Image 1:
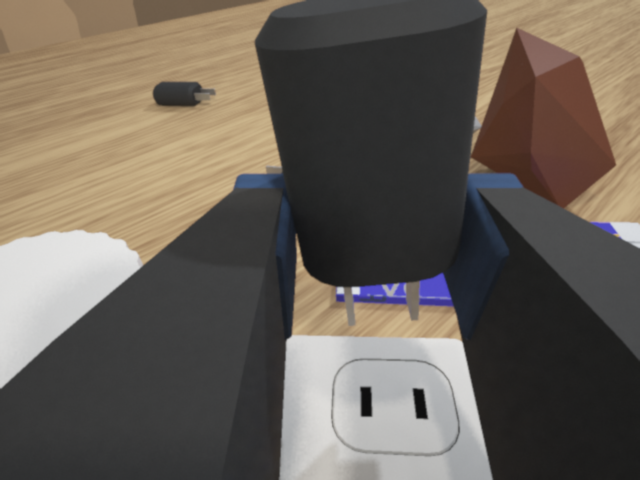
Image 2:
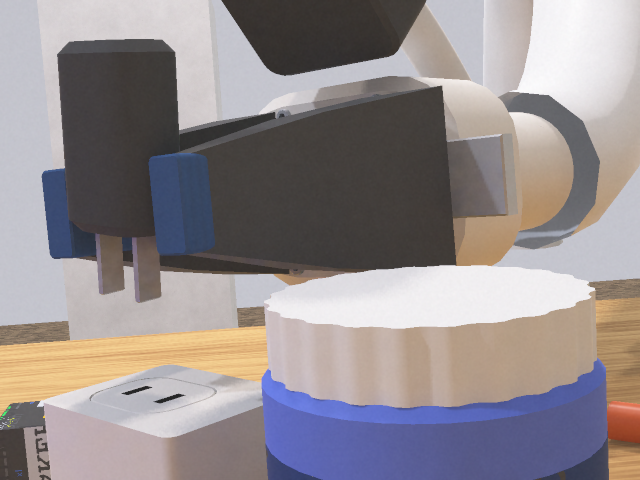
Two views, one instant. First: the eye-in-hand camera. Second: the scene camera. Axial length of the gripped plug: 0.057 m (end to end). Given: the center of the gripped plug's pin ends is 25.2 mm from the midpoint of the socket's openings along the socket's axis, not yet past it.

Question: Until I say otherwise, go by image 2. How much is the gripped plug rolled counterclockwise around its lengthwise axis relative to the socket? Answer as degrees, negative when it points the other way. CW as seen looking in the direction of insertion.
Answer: 4
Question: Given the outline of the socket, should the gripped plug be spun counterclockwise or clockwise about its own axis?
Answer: Clockwise
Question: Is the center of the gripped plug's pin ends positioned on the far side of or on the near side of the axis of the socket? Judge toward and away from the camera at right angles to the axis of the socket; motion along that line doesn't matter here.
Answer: Near side
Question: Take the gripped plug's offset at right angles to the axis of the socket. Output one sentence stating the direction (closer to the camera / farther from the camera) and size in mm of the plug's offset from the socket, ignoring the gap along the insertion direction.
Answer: The plug is 7 mm closer to the camera.
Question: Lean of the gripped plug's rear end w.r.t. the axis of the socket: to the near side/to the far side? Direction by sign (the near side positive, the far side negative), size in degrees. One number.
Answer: 4
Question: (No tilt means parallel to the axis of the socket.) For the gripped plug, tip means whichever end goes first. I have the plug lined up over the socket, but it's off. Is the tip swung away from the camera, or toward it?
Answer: Away from the camera.
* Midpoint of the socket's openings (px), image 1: [392, 402]
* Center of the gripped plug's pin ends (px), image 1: [381, 312]
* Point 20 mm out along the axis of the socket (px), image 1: [398, 353]
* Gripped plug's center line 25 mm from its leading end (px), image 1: [376, 215]
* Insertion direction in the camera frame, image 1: [0.06, 0.77, 0.64]
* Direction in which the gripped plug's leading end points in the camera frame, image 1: [0.13, 0.77, 0.62]
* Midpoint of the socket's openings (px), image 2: [153, 394]
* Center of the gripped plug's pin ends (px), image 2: [130, 296]
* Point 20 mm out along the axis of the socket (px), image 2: [145, 312]
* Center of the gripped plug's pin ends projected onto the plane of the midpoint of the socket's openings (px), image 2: [139, 403]
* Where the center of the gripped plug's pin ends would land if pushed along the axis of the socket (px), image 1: [377, 377]
